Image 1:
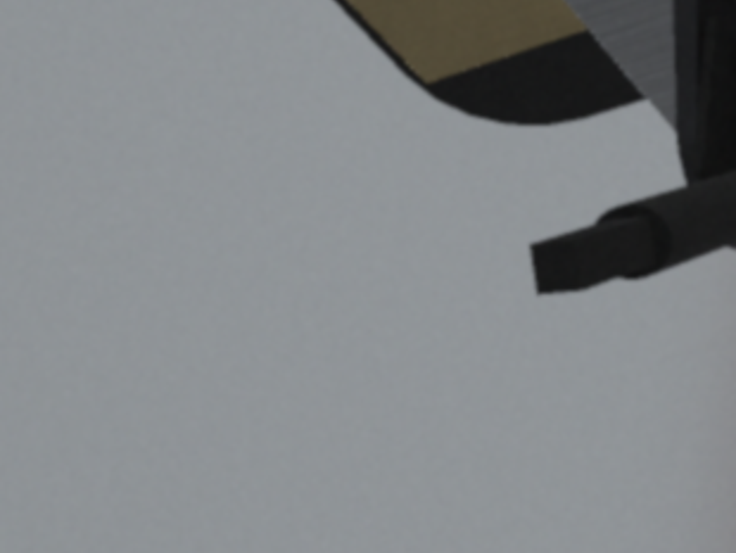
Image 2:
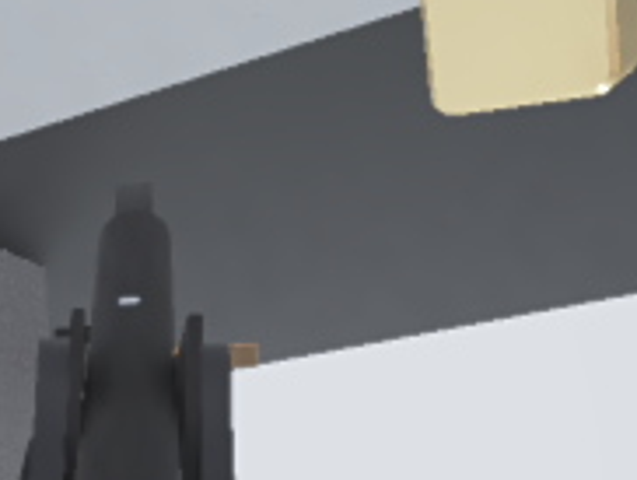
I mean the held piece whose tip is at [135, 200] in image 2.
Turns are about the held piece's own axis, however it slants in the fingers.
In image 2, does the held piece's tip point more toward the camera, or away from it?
Away
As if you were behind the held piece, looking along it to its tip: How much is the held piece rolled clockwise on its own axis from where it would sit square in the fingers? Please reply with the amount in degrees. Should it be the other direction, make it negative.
-9
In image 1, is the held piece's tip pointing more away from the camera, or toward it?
Toward
